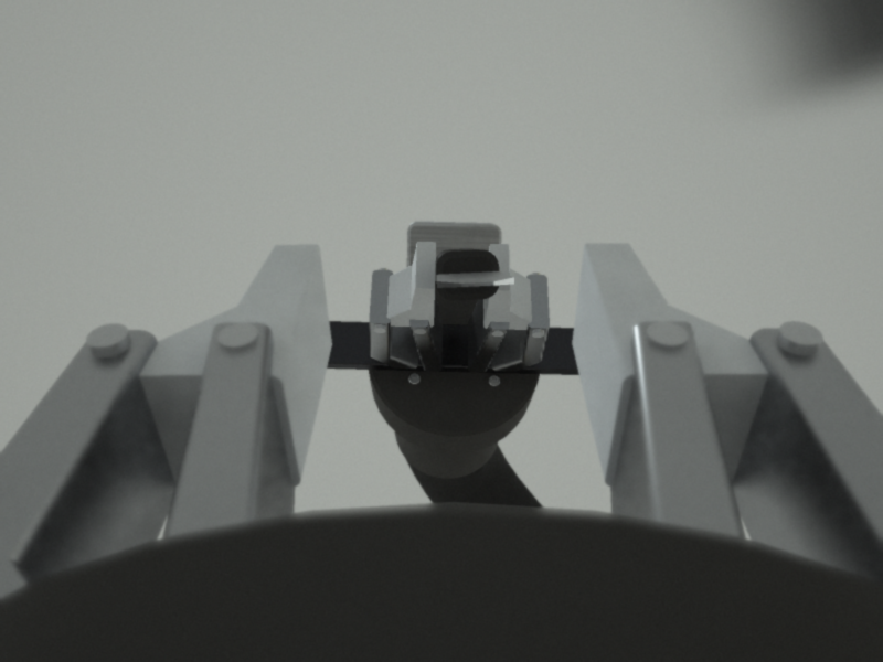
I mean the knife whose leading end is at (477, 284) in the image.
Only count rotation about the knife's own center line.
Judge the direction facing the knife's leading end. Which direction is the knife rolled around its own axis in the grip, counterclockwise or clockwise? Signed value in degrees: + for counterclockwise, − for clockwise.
5

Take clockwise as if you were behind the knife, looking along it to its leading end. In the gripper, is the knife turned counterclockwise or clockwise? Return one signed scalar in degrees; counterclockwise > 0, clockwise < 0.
-5

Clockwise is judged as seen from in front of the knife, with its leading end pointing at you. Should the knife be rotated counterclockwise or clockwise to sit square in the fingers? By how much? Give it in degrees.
clockwise, 5°
